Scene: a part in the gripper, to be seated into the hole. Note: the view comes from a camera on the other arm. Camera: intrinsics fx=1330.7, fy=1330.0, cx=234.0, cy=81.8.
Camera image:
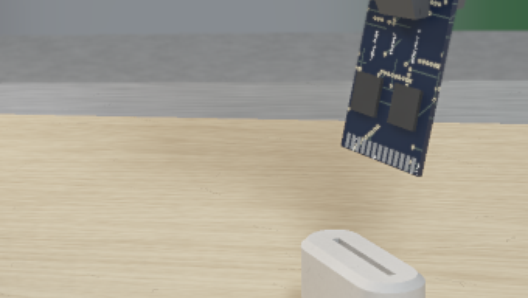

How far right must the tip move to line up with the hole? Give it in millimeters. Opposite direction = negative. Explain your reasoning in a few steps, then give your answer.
Tip at (379, 161), hole at (362, 256)
Gap along the axis ≈ 22.6 mm
Pushed straight in, it lands at (379, 250)
Its miss has a component of 17.4 px right
Scale that way ≈ 4.13 px/mm
Offset = 17.4 / 4.13 = 4.2 mm
Final answer: -4.2

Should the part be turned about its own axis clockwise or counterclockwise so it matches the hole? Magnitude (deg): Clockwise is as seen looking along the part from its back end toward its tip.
11° clockwise

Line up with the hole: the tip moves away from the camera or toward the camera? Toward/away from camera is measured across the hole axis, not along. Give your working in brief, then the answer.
Tip at (379, 161), hole at (362, 256)
Gap along the axis ≈ 22.6 mm
Pushed straight in, it lands at (379, 250)
Its miss has a component of 6.0 px away from the camera
Scale that way ≈ 1.41 px/mm
Offset = 6.0 / 1.41 = 4.3 mm
Final answer: Toward

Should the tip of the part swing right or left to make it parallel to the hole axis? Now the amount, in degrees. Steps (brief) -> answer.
Tip at (379, 161)
30 mm back along its center line: (404, 39)
If it were straight, that would be at (379, 39)
The difference has a component of 25.2 px right
At about 4.25 px/mm, that's 25.2 / 4.25 = 5.9 mm
Its back end leans asin(5.9 / 30) = 11° that way, so its tip points left
Final answer: 11° right

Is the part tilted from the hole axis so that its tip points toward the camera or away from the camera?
Toward

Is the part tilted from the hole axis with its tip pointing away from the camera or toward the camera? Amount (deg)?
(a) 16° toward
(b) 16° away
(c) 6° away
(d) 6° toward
d
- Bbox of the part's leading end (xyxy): [340, 146, 421, 177]
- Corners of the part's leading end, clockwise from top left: (340, 146), (345, 146), (421, 177), (416, 176)
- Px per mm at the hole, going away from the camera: 1.4
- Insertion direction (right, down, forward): [0.03, 0.98, 0.22]
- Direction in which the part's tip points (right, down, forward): [-0.18, 0.97, 0.13]
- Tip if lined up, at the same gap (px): (362, 166)
